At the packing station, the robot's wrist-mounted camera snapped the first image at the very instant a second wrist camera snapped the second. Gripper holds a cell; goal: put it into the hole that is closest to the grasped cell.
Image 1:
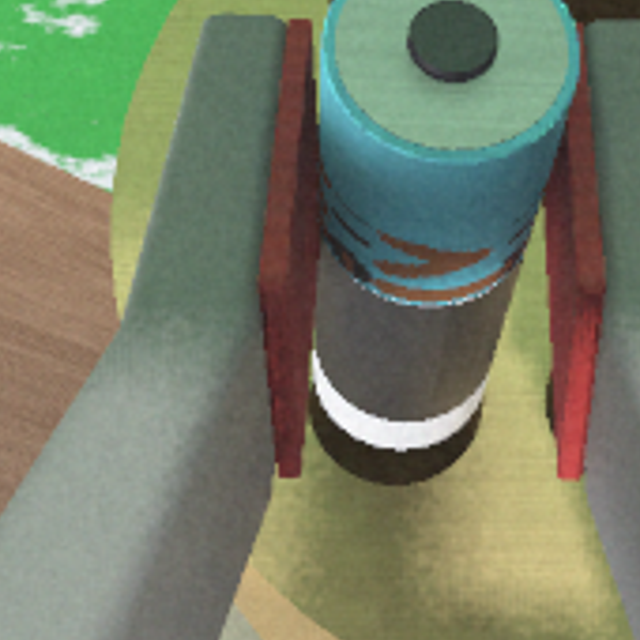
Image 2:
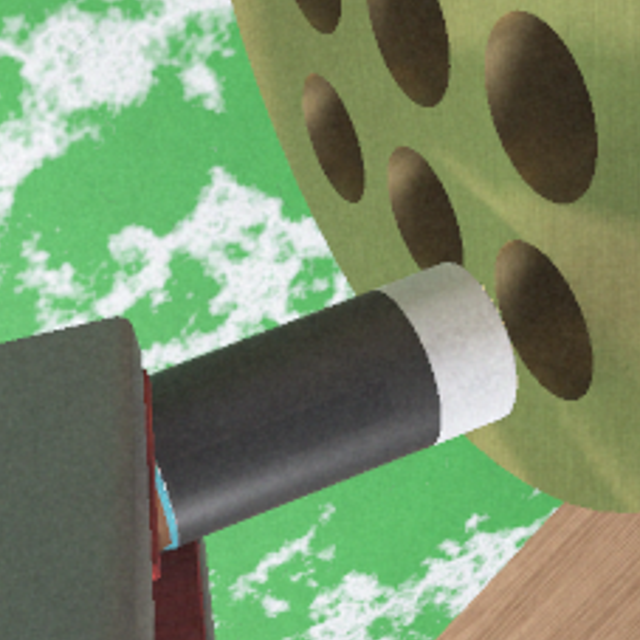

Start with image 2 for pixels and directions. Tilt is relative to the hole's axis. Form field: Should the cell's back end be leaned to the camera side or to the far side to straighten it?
The back end should be leaned 1.9° to the far side.
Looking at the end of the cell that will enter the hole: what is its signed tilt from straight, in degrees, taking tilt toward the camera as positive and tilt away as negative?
-1.9°
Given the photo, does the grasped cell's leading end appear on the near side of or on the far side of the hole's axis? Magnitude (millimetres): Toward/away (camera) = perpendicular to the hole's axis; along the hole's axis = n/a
0.5 mm to the far side
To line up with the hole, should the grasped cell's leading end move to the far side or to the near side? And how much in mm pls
0.5 mm to the near side
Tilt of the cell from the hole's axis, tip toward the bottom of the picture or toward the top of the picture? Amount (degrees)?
1.9° down
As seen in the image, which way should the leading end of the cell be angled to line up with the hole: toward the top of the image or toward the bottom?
top
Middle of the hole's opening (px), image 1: (396, 399)
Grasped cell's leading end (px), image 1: (400, 365)
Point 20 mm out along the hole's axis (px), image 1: (397, 333)
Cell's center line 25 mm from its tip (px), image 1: (415, 271)
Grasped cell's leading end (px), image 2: (473, 340)
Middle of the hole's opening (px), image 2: (541, 321)
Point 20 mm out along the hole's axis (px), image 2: (378, 391)
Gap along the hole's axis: 7.7 mm
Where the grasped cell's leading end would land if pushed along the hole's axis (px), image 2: (535, 313)
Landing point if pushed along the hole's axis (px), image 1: (399, 390)
